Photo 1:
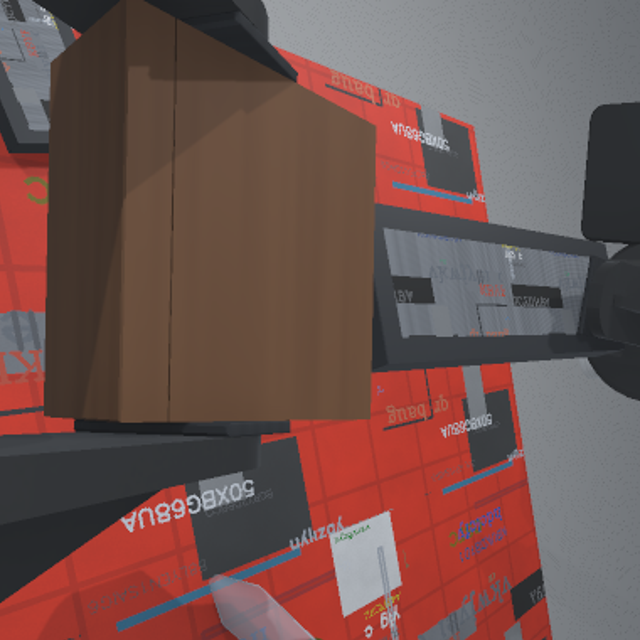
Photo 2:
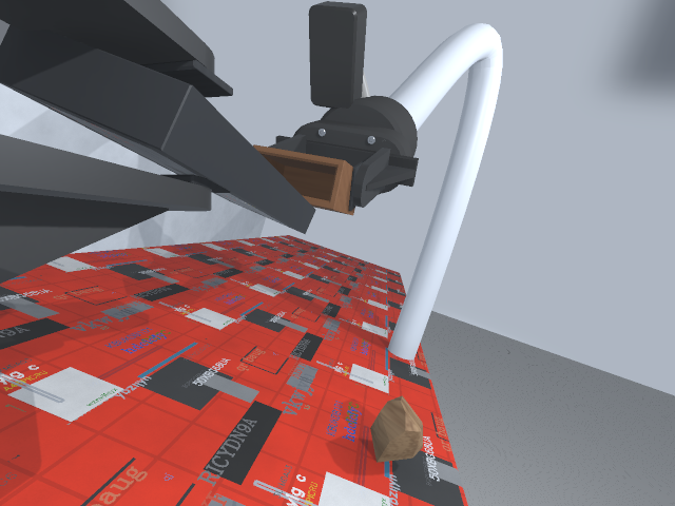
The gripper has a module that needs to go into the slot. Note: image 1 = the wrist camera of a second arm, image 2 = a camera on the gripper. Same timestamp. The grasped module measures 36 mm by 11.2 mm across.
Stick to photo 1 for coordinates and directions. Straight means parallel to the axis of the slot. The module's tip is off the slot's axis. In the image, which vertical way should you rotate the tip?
Up
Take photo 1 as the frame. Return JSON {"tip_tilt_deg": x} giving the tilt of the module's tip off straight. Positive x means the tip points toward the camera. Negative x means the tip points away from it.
{"tip_tilt_deg": -6}
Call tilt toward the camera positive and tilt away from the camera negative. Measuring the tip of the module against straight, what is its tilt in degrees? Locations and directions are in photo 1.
-6°
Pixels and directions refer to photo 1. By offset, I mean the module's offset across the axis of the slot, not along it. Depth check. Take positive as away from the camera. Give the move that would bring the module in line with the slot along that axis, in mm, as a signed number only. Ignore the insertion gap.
-16.2
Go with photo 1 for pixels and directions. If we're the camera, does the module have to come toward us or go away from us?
toward us
